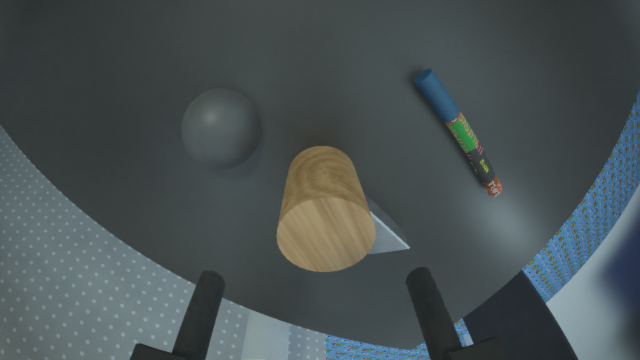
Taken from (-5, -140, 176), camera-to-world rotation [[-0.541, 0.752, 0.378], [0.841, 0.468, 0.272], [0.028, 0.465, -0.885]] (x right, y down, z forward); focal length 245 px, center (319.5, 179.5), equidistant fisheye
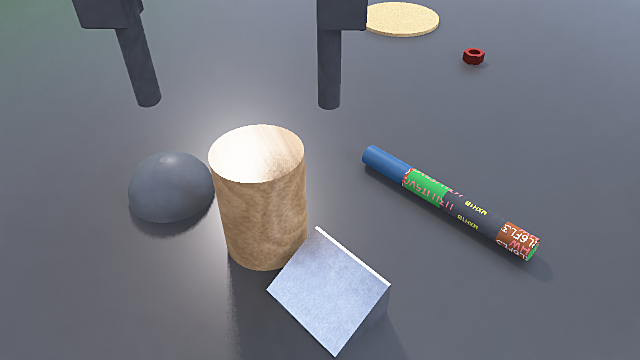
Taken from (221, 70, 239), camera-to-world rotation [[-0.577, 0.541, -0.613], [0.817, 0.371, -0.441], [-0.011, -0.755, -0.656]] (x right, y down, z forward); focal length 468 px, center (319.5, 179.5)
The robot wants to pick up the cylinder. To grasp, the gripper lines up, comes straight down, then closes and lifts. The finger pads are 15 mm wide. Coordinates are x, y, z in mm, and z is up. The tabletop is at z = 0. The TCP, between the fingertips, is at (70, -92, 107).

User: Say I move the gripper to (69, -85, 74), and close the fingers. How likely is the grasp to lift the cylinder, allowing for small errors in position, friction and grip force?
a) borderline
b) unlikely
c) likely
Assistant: a

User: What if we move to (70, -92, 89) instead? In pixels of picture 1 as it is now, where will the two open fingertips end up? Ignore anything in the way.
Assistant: (233, 255) and (397, 253)

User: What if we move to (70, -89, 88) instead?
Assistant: (239, 255) and (399, 252)

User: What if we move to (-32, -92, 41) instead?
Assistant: (337, 67) and (471, 81)

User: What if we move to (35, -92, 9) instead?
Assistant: (280, 146) and (395, 146)
